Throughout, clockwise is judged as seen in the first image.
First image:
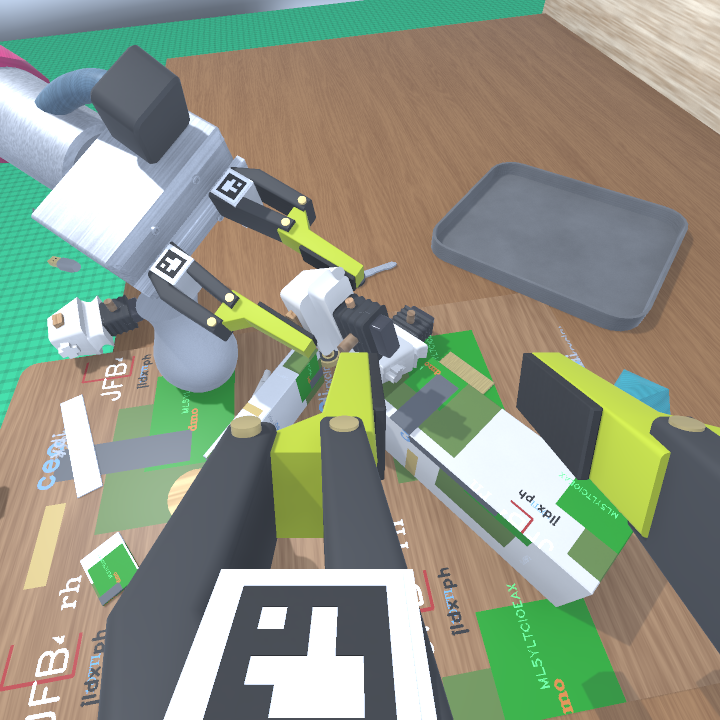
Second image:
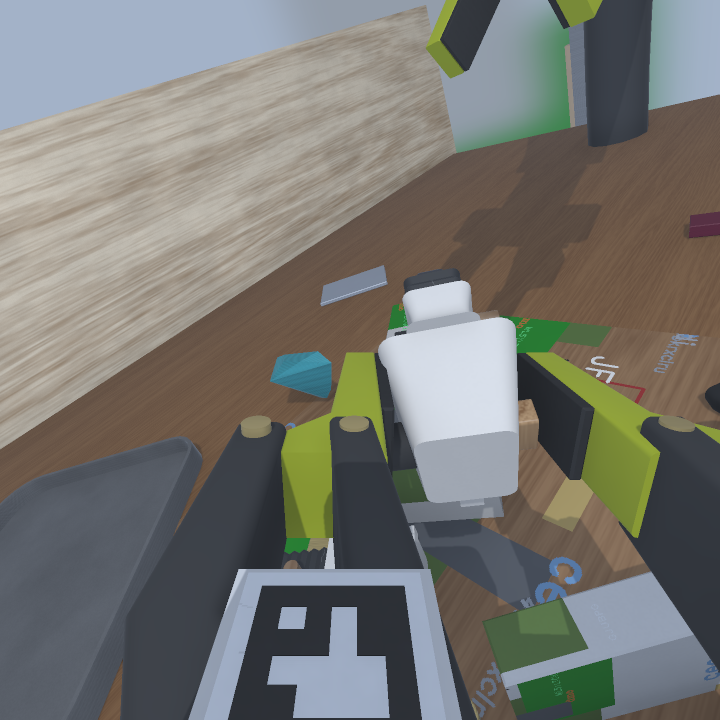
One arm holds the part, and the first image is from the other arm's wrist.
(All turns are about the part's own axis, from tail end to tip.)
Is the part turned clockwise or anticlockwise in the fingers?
clockwise
